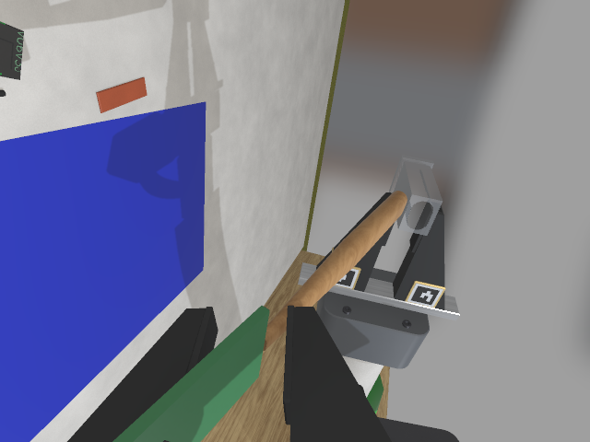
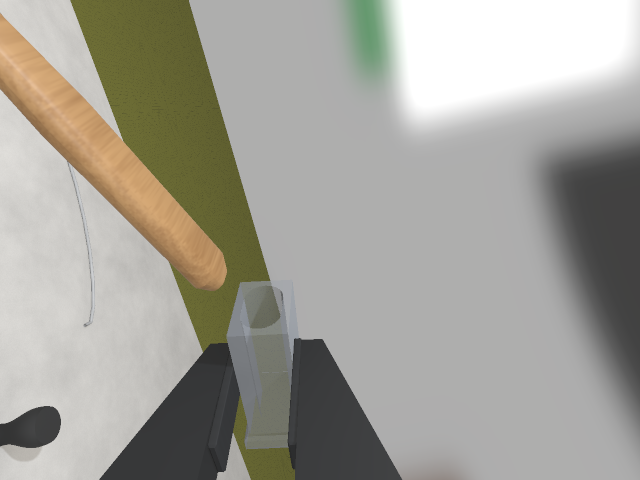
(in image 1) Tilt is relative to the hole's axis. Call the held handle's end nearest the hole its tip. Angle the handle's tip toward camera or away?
toward

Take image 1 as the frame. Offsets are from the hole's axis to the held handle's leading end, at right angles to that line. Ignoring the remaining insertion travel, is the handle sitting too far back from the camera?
No.

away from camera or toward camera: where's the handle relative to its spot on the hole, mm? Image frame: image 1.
toward camera, 11.8 mm

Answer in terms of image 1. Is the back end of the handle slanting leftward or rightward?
It slants leftward.

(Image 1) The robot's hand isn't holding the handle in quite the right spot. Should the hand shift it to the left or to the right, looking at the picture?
It should shift it to the right.

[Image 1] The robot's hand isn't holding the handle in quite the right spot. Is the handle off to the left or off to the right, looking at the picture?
It's off to the left.

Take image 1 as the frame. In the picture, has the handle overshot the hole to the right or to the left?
It has overshot to the left.

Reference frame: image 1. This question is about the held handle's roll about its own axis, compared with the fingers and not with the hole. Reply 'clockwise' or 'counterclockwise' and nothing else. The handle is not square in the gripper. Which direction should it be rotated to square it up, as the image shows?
counterclockwise

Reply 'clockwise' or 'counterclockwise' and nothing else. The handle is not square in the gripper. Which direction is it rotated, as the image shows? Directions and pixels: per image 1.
clockwise

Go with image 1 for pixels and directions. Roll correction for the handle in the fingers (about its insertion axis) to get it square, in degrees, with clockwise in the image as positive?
-13°
